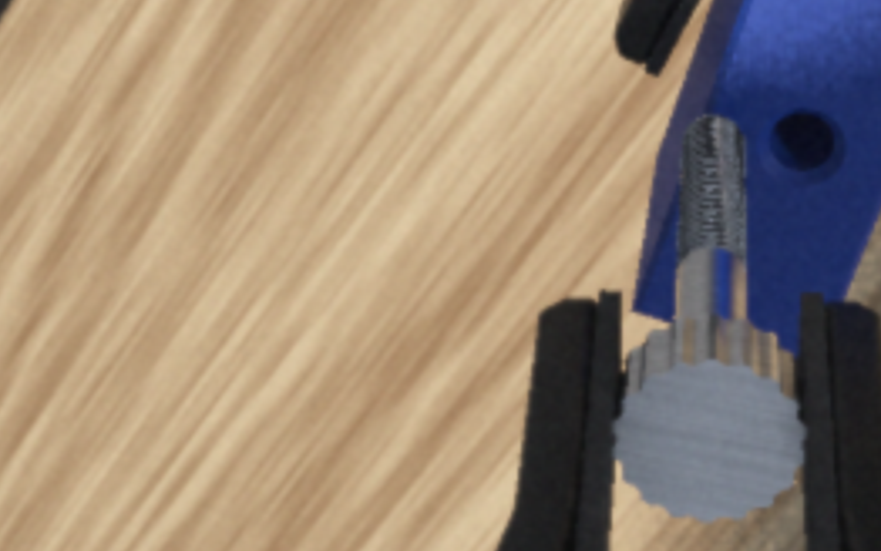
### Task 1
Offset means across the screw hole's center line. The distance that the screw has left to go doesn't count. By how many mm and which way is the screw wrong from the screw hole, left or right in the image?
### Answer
7.0 mm left

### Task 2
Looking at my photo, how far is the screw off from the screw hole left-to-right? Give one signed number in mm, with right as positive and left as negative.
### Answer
-7.0 mm

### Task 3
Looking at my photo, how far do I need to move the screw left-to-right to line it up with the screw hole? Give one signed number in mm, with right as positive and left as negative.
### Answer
+7.0 mm

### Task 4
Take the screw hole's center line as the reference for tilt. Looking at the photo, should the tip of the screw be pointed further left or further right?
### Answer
It should be pointed further right.
